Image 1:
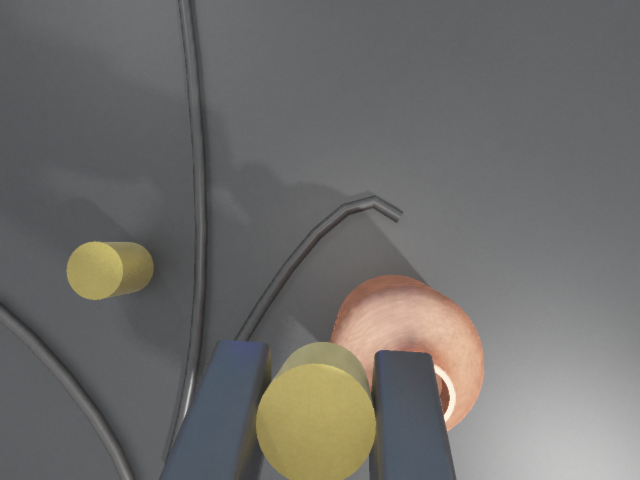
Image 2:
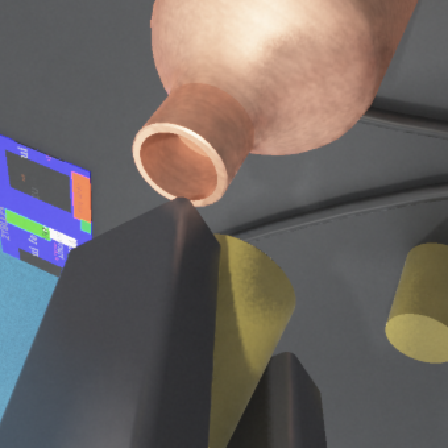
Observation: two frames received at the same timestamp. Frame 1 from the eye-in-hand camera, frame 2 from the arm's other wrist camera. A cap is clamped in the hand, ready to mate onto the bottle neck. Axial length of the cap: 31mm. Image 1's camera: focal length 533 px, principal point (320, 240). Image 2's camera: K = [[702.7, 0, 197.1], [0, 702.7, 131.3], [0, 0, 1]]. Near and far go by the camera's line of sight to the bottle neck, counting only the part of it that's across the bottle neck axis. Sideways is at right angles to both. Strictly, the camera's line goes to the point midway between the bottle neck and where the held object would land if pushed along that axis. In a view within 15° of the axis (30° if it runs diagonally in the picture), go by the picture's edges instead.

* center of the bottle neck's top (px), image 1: (419, 397)
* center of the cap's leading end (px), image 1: (322, 387)
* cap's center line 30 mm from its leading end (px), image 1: (316, 422)
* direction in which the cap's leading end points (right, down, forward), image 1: [0.05, 0.06, 1.00]
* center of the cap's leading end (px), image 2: (237, 279)
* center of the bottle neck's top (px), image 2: (177, 167)
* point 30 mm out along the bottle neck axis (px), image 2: (83, 300)
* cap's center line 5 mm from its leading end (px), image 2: (225, 299)
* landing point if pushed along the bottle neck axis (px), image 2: (242, 269)
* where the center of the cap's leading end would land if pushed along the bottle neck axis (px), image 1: (323, 385)
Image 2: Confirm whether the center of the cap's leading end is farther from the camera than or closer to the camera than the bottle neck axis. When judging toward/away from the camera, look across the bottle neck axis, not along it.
farther
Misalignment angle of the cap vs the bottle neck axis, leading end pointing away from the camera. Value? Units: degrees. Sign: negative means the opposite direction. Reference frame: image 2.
-1.8
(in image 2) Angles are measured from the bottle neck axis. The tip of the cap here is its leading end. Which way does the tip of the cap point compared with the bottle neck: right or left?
Right
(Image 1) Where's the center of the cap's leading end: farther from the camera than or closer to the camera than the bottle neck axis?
closer
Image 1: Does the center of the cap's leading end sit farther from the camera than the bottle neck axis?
no
